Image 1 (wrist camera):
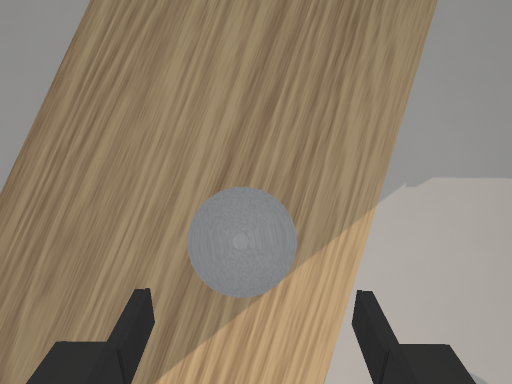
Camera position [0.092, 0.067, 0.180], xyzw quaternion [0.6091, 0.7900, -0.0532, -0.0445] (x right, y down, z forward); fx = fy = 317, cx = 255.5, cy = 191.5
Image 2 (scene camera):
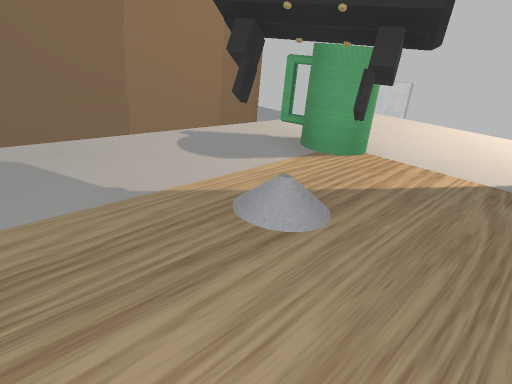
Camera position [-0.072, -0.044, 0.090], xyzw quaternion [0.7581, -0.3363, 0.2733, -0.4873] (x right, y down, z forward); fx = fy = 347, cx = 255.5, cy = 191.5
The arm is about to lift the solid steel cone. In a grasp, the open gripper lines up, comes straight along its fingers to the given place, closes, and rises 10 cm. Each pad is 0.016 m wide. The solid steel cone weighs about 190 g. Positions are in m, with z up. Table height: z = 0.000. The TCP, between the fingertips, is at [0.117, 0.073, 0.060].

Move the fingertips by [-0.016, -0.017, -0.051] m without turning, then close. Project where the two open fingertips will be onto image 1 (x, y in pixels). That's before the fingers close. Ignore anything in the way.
[161, 246] and [298, 247]

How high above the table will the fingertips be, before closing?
0.008 m

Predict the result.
It slips out of the fingers as they lift.

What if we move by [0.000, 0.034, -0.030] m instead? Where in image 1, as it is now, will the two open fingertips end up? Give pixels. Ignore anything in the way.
[244, 310] and [405, 311]

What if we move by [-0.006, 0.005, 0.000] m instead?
[171, 291] and [370, 292]
